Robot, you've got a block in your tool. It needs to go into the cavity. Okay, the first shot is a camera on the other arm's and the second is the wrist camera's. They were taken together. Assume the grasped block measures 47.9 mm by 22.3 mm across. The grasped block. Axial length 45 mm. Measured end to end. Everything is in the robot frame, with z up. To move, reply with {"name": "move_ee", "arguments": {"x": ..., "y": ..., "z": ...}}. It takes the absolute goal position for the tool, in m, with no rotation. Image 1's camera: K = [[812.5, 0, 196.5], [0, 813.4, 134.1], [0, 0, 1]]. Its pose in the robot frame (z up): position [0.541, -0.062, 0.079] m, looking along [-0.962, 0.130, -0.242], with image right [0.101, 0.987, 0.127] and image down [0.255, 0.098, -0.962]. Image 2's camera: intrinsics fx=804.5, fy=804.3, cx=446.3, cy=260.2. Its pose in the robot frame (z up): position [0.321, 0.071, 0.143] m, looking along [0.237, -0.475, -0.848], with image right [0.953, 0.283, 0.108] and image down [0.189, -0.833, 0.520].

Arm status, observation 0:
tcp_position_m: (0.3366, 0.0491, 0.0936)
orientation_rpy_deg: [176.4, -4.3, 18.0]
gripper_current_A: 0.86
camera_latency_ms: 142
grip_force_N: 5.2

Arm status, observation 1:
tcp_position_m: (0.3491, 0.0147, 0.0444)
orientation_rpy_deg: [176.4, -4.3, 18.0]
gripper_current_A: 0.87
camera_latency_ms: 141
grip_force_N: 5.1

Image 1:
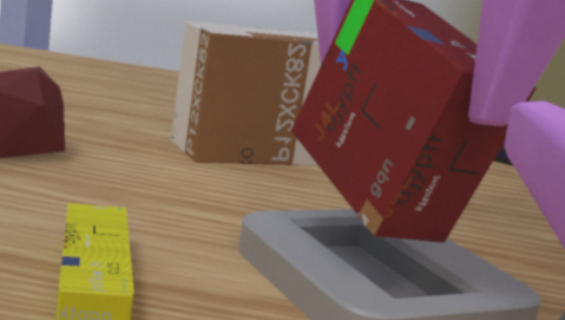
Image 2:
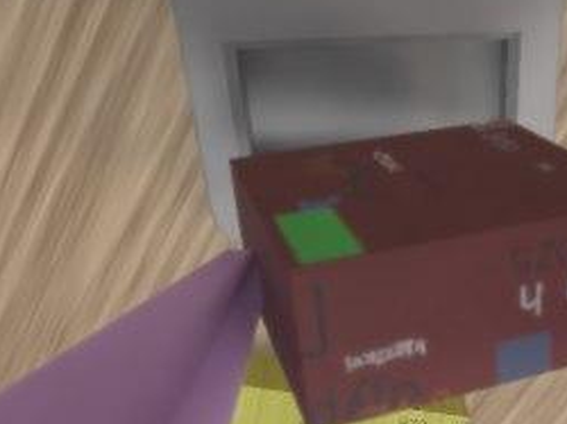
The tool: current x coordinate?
0.3491
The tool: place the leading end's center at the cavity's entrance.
{"name": "move_ee", "arguments": {"x": 0.3472, "y": 0.0233, "z": 0.0246}}
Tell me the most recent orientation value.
[176.4, -4.3, 18.0]
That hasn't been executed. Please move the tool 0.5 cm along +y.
{"name": "move_ee", "arguments": {"x": 0.3491, "y": 0.0197, "z": 0.0444}}
